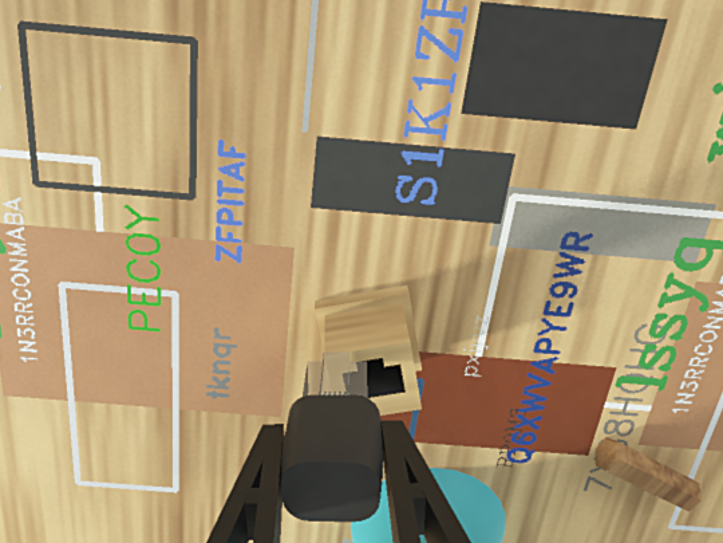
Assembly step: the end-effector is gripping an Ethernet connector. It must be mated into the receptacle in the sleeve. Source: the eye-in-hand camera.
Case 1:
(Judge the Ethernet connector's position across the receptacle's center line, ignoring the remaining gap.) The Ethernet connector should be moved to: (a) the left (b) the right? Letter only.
b

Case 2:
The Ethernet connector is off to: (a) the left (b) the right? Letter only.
a

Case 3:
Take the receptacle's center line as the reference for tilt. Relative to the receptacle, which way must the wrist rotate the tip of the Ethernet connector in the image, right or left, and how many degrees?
Left, 2 degrees

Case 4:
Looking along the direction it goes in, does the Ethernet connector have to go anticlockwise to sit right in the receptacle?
Yes

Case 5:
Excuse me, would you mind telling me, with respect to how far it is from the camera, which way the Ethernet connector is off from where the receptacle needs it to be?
Too near the camera

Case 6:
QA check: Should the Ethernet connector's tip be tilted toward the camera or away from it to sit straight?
The tip should be tilted 5° toward the camera.

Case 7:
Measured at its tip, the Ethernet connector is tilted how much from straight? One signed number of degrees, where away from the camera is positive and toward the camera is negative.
+5°
